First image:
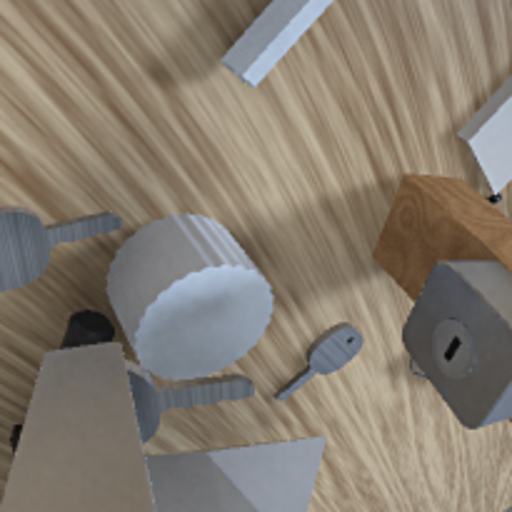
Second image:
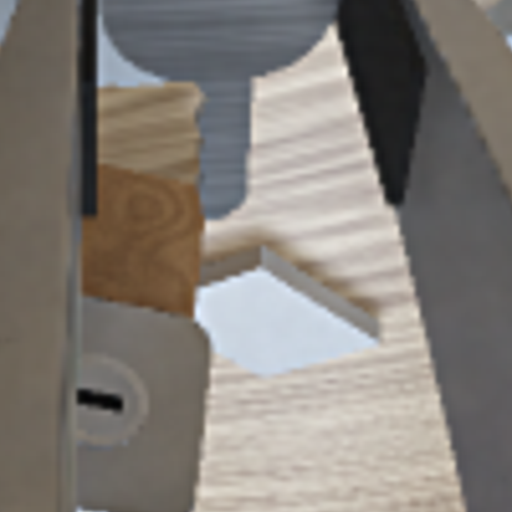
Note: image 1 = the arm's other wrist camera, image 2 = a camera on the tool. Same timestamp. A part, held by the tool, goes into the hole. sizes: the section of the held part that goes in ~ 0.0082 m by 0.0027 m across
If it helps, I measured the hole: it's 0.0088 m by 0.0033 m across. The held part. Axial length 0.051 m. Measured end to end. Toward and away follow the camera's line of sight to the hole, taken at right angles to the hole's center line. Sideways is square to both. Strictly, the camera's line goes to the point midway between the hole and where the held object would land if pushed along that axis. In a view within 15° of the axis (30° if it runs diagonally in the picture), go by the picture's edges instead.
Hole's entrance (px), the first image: (452, 349)
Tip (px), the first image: (253, 387)
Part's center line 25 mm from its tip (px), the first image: (150, 402)
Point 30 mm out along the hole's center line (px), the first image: (383, 361)
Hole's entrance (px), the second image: (98, 400)
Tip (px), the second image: (212, 212)
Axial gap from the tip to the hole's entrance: 73 mm
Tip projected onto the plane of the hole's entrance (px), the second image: (98, 406)
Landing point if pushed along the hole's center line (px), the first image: (455, 351)

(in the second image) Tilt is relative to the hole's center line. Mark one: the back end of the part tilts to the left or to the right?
left

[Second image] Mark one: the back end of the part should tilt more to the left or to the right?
right

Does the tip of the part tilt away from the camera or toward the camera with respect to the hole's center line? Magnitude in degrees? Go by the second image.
Toward, 10°

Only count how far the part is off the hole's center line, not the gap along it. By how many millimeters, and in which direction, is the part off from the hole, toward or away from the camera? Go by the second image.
1 mm toward the camera

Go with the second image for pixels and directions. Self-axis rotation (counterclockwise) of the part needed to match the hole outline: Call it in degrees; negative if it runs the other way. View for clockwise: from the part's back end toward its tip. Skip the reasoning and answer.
-9

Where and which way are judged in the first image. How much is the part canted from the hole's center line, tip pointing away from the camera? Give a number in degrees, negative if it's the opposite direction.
-21

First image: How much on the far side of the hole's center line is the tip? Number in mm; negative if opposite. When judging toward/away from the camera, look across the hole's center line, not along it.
-1
